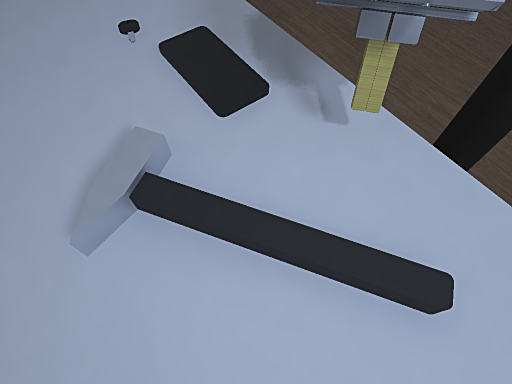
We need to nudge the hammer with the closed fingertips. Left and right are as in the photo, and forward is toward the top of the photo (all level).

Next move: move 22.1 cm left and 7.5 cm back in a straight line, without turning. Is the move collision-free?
Yes.
